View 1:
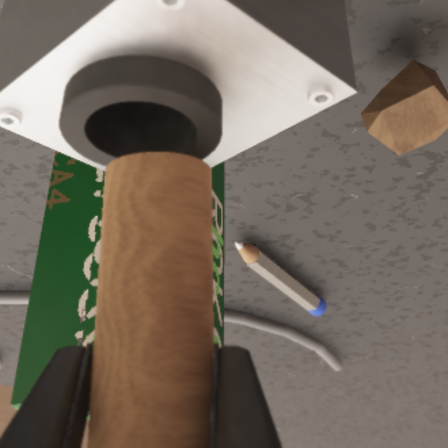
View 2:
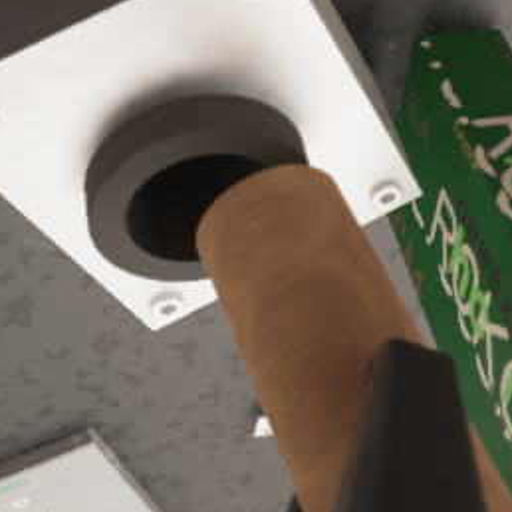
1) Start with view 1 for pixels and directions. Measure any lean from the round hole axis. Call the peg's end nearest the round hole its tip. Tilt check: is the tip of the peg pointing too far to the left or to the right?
left
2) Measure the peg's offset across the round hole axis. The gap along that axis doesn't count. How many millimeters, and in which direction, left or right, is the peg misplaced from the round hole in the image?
4.4 mm, right
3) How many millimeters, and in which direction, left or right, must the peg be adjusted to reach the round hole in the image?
4.4 mm, left
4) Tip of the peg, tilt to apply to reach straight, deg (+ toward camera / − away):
-9°
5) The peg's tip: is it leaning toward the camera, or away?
toward
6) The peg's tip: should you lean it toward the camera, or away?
away
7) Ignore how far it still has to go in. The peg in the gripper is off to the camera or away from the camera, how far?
Away from the camera, 7.8 mm.
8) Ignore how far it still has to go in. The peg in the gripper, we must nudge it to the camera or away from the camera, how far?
To the camera, 7.8 mm.
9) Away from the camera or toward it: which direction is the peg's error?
Away from the camera.
